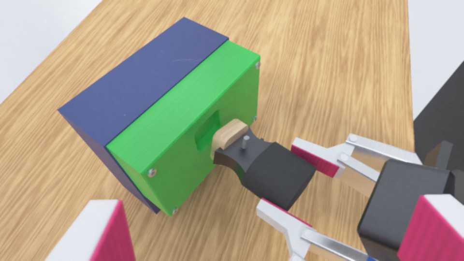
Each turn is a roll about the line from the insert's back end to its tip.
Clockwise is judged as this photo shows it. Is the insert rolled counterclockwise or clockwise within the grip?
Clockwise

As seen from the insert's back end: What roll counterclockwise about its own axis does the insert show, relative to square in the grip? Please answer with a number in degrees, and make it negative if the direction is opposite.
-22

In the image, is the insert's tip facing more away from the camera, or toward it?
Away

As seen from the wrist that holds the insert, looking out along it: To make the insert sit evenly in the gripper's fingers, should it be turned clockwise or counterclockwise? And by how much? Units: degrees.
Counterclockwise, 22°

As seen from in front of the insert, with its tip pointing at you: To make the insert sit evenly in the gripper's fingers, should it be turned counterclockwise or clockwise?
Clockwise
